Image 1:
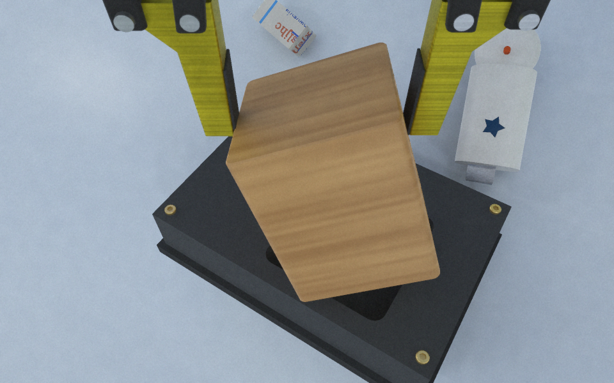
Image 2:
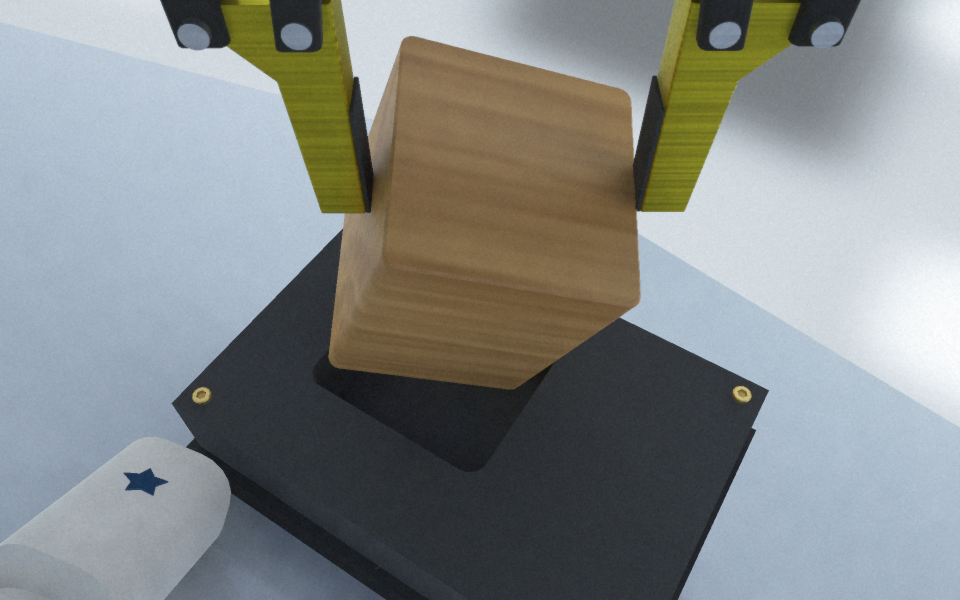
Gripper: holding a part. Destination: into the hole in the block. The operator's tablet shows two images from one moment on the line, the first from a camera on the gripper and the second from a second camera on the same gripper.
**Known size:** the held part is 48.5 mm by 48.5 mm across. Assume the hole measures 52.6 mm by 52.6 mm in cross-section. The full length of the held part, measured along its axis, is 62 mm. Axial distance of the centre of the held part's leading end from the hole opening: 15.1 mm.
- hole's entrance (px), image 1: (351, 239)
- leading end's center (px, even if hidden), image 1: (364, 239)
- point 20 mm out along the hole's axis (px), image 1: (355, 211)
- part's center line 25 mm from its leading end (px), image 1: (345, 189)
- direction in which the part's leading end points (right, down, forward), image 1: [0.32, 0.73, 0.60]
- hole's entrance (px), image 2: (445, 350)
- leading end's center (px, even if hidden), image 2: (432, 288)
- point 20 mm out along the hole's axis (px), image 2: (442, 306)
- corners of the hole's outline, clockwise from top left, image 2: (421, 245), (580, 324), (476, 479), (304, 376)
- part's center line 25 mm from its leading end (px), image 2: (461, 249)
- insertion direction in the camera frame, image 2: [0.00, 0.59, 0.81]
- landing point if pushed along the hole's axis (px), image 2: (435, 321)
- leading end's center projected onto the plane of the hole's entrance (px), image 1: (360, 258)

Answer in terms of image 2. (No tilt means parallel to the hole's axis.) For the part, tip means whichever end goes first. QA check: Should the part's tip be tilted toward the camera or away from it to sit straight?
The tip should be tilted 16° toward the camera.

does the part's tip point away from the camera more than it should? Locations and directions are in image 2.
yes

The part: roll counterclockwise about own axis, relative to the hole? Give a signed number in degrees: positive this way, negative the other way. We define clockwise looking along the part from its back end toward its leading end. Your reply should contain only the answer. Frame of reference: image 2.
33

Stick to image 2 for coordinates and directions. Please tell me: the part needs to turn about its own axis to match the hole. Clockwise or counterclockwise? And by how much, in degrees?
33 degrees clockwise

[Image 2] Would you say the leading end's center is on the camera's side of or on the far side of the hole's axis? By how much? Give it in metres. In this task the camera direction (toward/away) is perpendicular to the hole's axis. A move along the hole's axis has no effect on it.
0.009 m to the far side

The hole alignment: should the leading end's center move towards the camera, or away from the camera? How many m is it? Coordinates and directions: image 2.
0.009 m towards

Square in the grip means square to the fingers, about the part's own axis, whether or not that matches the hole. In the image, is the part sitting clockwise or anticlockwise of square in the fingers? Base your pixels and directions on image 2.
clockwise

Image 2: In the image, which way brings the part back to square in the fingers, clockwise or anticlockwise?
anticlockwise

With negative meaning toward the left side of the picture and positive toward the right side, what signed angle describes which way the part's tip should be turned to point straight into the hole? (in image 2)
+17°

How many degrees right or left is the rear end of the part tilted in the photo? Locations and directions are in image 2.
17° right.
